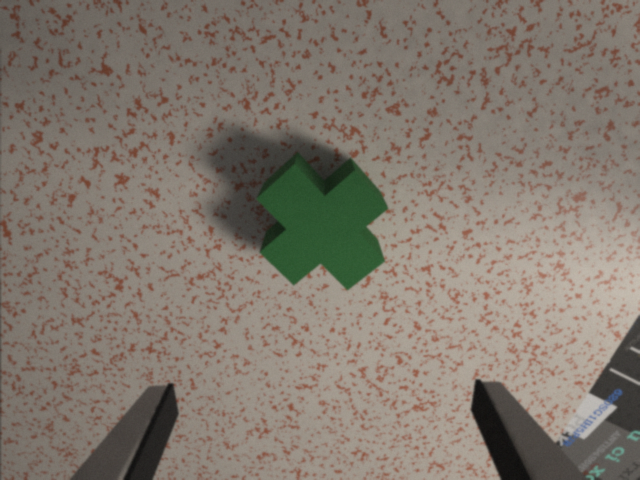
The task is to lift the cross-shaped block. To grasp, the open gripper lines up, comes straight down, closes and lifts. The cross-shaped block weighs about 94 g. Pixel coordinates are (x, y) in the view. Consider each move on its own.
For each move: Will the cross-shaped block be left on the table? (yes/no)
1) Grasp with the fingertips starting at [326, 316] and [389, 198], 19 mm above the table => yes
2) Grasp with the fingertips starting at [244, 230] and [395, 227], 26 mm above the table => no
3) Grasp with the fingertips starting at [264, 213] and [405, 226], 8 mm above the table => no
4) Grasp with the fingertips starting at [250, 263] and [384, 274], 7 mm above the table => yes
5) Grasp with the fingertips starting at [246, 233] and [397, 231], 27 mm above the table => no
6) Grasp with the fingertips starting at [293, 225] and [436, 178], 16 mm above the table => yes
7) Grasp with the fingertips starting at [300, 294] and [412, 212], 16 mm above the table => no
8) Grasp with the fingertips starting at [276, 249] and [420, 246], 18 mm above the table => yes
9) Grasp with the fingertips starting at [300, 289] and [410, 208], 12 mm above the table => no
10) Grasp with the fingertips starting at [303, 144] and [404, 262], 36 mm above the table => yes
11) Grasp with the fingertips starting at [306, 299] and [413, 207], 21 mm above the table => no
